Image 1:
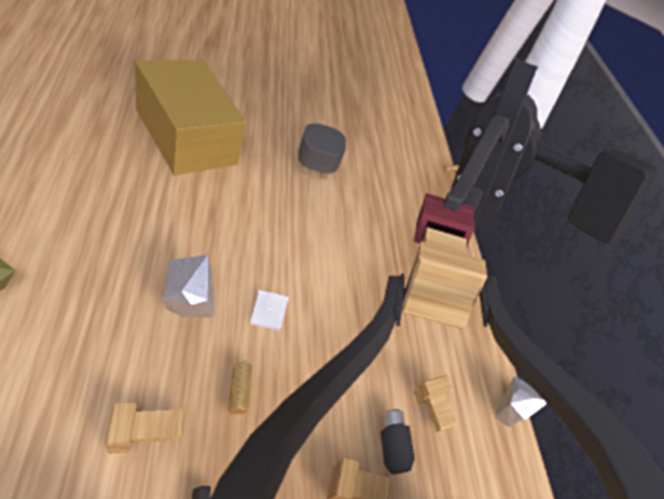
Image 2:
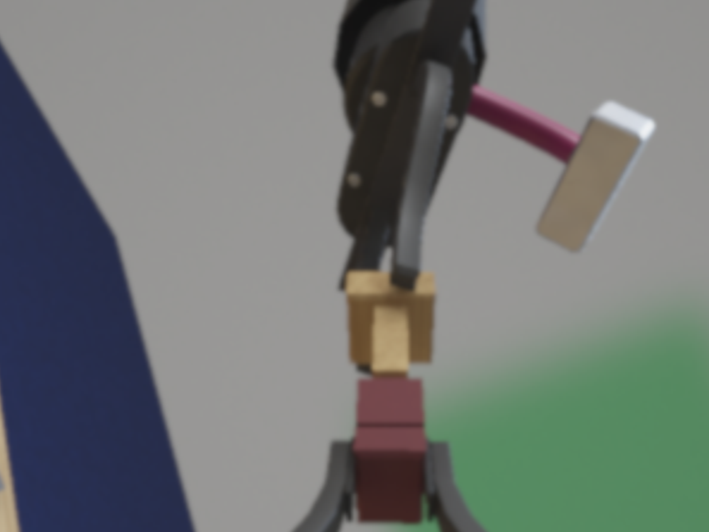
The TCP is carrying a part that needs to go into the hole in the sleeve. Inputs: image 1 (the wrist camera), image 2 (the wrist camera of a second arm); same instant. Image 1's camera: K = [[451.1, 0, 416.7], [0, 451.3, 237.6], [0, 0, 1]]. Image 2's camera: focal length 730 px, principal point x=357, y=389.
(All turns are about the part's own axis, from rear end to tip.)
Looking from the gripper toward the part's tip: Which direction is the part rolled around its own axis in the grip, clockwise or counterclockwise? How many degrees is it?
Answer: 18° clockwise
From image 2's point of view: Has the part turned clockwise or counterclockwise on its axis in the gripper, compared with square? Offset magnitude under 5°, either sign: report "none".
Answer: counterclockwise
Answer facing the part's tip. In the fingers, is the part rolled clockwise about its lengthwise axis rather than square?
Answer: no
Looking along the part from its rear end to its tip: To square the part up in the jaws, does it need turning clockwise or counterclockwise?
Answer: counterclockwise
